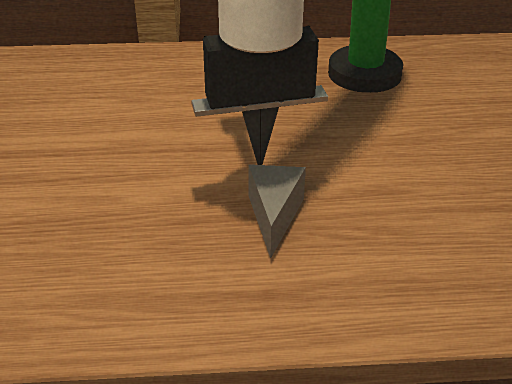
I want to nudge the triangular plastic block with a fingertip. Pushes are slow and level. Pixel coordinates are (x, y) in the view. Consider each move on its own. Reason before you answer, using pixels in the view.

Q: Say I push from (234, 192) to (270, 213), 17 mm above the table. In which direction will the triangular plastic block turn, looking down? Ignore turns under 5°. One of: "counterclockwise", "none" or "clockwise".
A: Center of mass: (274, 200)
Looking along the push, its line passes 14 mm right of the center of mass.
Pushing on the right turns it counterclockwise.
Answer: counterclockwise

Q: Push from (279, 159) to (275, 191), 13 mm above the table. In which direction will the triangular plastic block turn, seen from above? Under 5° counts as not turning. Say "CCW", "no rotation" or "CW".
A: Center of mass: (274, 200)
The line of the push goes through the center of mass.
That leaves almost no lever to turn it.
Answer: no rotation

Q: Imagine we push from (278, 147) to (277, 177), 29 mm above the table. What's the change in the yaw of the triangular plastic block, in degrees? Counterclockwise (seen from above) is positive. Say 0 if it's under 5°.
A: Center of mass: (274, 200)
Looking along the push, its line passes 1 mm left of the center of mass.
That leaves almost no lever to turn it.
Answer: 0
